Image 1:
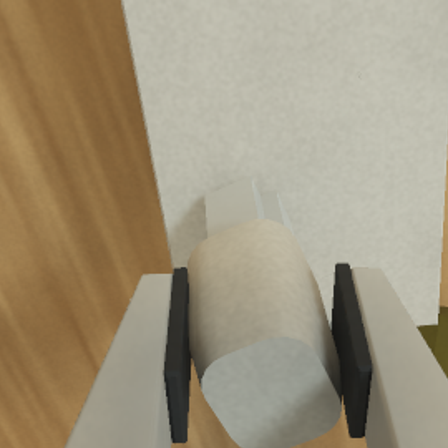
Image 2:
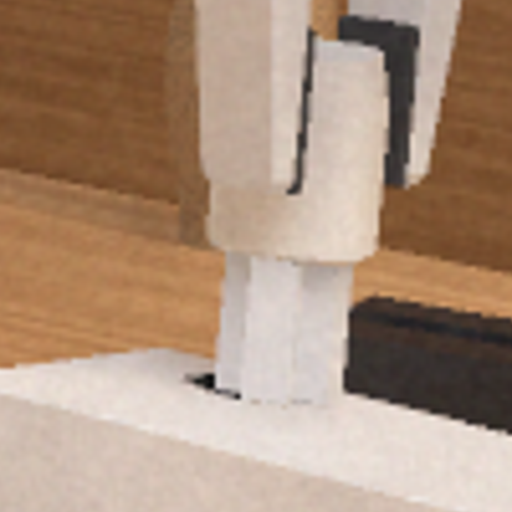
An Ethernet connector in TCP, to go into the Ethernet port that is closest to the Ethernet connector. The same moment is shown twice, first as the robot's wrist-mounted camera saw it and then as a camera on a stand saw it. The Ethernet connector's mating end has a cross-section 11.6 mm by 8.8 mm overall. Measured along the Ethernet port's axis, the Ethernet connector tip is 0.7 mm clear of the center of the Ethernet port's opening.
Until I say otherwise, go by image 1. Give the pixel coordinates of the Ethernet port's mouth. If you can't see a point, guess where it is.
(239, 247)
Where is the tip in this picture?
(245, 219)
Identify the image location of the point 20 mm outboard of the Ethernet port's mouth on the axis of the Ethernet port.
(240, 334)
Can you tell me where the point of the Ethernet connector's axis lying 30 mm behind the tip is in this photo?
(267, 361)
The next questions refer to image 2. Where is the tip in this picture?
(277, 392)
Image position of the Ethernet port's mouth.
(246, 388)
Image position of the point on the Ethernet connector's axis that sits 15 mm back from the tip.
(291, 248)
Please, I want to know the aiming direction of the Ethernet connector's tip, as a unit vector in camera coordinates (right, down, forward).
[-0.08, 0.98, 0.16]
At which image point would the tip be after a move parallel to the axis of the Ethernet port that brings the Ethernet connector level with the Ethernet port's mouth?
(276, 399)
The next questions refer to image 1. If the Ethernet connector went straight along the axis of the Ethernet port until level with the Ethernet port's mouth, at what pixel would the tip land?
(245, 217)
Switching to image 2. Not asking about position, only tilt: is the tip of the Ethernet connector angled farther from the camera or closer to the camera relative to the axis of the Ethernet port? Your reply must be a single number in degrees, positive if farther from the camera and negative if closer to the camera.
3
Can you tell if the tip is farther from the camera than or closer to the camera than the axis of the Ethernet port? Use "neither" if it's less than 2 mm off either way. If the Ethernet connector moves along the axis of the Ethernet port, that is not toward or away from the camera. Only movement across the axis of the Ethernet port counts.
Closer
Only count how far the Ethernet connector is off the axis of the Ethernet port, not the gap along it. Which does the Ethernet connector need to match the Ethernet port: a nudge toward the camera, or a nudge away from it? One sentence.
It needs a nudge away from the camera.
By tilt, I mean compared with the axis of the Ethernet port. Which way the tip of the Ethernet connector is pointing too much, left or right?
It points too much to the right.
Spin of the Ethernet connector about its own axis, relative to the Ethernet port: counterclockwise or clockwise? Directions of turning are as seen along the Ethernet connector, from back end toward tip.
Counterclockwise
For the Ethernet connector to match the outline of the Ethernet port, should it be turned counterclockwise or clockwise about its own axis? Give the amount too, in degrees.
Clockwise, 18 degrees
